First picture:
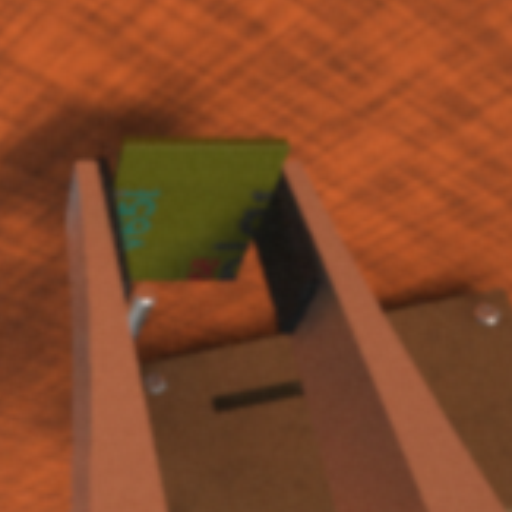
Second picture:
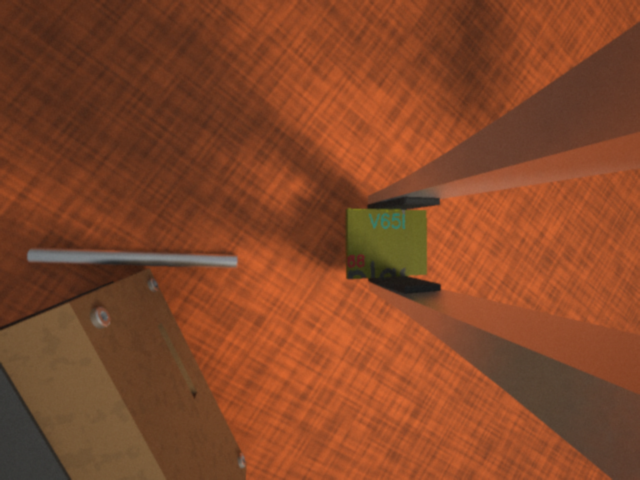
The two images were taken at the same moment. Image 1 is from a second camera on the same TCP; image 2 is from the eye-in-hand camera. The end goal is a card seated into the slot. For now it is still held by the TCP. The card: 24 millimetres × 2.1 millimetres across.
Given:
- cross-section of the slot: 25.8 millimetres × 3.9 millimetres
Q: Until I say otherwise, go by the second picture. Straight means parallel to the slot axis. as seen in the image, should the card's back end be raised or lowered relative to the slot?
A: it should be raised.

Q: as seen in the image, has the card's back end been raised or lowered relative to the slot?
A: it's been lowered.

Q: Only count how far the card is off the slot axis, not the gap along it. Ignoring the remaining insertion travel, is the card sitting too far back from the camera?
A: No.

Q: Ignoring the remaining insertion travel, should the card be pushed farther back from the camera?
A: Yes.

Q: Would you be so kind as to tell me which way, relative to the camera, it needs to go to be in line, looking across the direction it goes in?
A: Away from the camera

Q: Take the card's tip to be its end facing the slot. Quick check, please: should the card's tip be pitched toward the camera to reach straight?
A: No

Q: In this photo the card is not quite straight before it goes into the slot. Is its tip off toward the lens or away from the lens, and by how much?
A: Toward the lens, 10°

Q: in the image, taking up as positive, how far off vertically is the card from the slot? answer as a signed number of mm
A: +11 mm

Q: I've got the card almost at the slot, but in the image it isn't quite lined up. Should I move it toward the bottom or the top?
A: bottom
